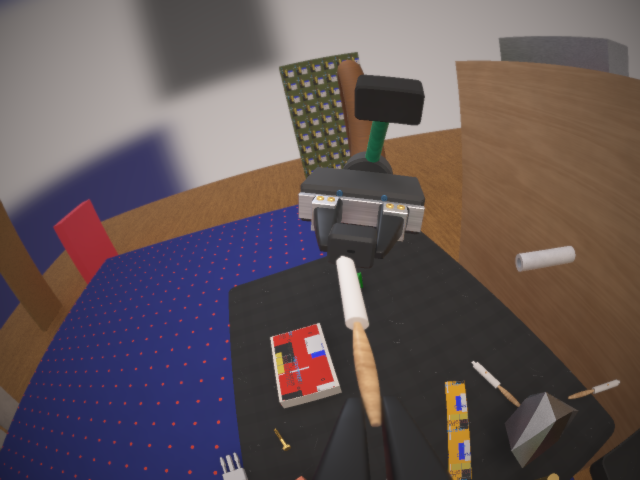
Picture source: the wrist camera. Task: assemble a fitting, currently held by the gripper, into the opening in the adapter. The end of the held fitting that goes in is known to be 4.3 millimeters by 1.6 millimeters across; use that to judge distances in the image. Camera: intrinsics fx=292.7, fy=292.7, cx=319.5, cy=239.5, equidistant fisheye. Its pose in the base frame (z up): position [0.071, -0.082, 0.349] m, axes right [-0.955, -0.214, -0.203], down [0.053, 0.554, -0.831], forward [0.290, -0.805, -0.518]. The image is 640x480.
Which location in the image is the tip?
(344, 257)
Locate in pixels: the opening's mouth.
(351, 251)
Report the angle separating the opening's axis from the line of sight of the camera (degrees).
30.3°
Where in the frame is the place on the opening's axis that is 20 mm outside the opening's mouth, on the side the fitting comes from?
(346, 271)
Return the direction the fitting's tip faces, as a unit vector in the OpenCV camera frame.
[-0.03, -0.45, 0.89]
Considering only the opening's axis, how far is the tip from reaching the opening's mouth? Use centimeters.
0.72 cm
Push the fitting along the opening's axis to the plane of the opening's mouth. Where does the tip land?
(345, 251)
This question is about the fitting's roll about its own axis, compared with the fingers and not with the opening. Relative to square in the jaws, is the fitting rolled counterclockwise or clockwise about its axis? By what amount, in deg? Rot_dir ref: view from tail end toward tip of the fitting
Can't tell exactly from this view: probably between 47.0° clockwise and 12.0° clockwise. A closer look or another angle would help.
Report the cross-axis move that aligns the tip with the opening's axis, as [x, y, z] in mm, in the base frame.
[-2.8, 0.0, -0.4]
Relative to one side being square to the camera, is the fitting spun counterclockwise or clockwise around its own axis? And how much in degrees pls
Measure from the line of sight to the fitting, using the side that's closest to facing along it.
Can't tell exactly from this view: somewhere between 60.0° clockwise and 25.0° clockwise. I'd look again from closer, or from another side.
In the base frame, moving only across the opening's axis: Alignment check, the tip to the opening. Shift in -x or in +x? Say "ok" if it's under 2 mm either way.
-x
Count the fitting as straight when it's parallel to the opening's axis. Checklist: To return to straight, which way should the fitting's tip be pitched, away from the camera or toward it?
The tip should be pitched 3.3° toward the camera.
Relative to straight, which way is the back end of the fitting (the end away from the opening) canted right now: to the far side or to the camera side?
Camera side
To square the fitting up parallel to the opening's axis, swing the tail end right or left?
left
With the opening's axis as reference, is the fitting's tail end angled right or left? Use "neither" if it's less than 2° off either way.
right
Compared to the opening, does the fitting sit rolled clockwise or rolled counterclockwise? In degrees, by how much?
Unclear from this view: probably between 25.0° clockwise and 11.0° counterclockwise. A closer look or another angle would help.
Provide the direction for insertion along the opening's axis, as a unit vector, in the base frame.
[0.03, -0.99, -0.11]
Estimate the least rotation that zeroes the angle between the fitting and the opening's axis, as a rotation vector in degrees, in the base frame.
[1, 2, -14]
